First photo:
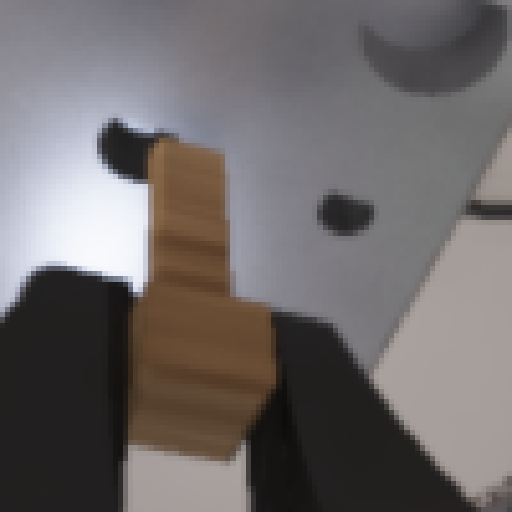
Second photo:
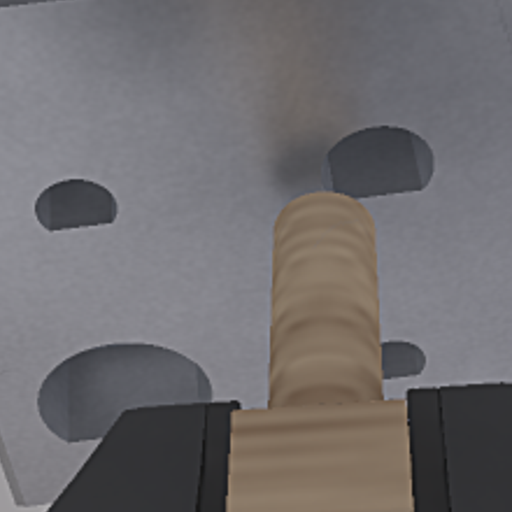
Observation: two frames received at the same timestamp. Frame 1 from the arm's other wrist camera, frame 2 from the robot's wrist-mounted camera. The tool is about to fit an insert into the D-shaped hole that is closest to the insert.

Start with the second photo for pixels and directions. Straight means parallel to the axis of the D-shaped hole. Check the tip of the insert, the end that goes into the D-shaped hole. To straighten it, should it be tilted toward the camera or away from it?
Toward the camera
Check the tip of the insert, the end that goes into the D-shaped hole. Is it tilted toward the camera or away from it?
Away from it
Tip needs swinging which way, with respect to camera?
Toward the camera.
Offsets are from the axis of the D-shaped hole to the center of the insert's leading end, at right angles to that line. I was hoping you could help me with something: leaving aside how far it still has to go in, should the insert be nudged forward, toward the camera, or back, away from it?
forward
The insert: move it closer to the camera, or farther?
Closer
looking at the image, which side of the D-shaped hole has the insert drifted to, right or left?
left
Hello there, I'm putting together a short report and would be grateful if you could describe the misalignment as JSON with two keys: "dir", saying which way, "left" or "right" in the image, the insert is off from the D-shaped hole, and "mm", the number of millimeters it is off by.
{"dir": "left", "mm": 5.3}
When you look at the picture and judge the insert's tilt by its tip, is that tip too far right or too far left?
The tip is too far right.
